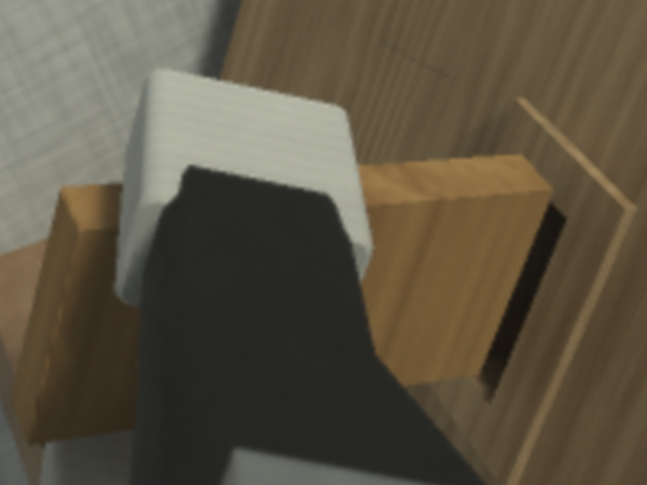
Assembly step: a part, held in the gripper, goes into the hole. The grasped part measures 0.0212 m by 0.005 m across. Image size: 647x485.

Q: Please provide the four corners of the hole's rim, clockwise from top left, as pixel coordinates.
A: (529, 178), (567, 218), (489, 406), (457, 361)
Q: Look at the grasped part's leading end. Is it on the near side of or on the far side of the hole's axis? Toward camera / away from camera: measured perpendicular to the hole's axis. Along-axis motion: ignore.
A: Near side
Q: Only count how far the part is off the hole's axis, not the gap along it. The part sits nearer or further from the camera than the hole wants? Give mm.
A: Nearer, 3 mm.
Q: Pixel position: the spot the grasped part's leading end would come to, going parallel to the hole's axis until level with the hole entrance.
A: (522, 263)
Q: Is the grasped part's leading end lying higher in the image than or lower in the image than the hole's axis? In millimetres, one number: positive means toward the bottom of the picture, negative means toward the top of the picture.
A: -3
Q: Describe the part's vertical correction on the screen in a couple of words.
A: Move it down
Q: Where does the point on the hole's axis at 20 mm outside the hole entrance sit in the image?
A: (327, 315)
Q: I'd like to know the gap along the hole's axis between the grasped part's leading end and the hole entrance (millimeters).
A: 2
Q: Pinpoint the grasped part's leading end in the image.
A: (501, 265)
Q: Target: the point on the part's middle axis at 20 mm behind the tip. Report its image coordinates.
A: (314, 287)
